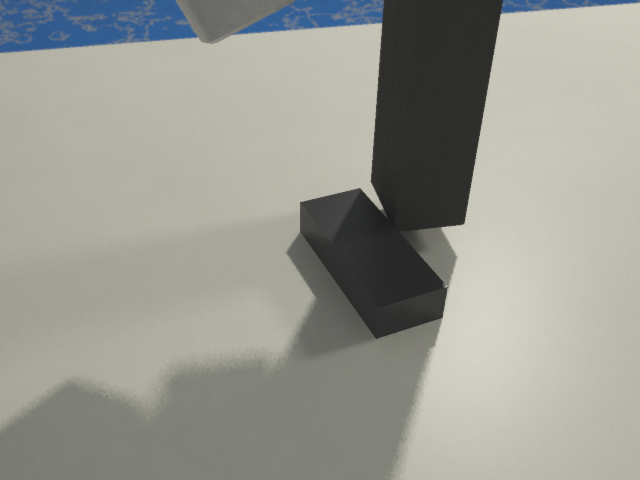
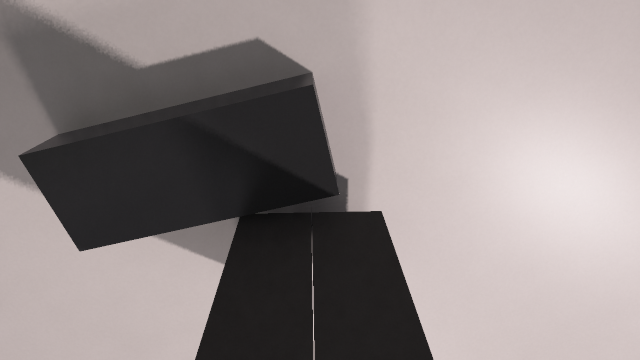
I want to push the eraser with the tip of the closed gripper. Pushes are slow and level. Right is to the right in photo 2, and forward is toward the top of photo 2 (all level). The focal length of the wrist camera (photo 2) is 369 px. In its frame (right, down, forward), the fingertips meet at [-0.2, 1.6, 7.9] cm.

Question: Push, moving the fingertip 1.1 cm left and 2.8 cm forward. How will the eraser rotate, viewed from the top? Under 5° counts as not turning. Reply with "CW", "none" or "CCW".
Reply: CCW

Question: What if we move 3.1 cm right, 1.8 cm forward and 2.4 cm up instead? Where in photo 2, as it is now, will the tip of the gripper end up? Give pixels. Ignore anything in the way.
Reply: [537, 251]
